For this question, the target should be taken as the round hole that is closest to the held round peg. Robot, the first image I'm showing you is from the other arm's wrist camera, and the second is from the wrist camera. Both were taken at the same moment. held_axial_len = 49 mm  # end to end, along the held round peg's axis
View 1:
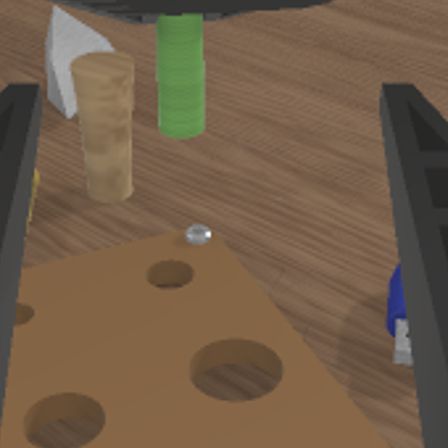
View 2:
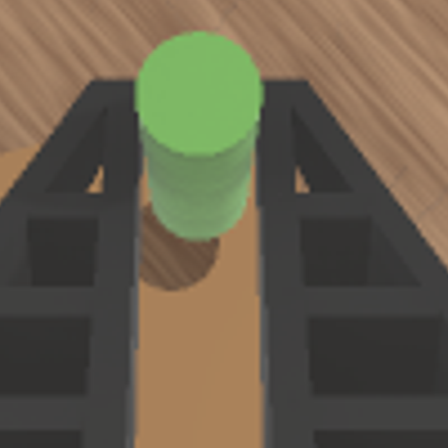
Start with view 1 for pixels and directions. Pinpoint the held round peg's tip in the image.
[181, 127]
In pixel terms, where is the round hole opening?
[169, 274]
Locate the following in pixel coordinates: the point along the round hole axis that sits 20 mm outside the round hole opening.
[167, 208]
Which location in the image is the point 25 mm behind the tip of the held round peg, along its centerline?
[179, 32]
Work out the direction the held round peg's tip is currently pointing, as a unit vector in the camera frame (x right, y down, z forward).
[0.00, 0.90, 0.44]
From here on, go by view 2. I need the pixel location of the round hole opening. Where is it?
[171, 243]
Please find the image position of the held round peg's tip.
[198, 191]
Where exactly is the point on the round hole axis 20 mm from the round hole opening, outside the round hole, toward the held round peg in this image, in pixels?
[167, 221]
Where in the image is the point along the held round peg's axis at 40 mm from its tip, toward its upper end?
[198, 114]
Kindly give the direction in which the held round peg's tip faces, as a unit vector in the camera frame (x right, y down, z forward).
[0.00, 0.22, 0.98]
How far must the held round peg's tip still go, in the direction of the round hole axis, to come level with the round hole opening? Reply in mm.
42.8 mm
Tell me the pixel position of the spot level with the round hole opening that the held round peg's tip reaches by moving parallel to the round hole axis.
[201, 245]
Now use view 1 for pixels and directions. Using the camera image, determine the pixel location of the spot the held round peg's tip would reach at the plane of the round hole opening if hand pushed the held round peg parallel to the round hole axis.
[185, 273]
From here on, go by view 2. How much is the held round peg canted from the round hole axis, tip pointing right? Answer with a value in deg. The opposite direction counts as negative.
-1
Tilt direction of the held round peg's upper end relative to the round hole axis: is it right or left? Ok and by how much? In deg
right, 1 deg
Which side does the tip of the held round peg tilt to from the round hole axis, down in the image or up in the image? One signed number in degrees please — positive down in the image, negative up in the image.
0
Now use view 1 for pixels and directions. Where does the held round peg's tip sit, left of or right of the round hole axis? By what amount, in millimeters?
right, 4.1 mm
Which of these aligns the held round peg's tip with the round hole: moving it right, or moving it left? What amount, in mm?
left, 4.1 mm
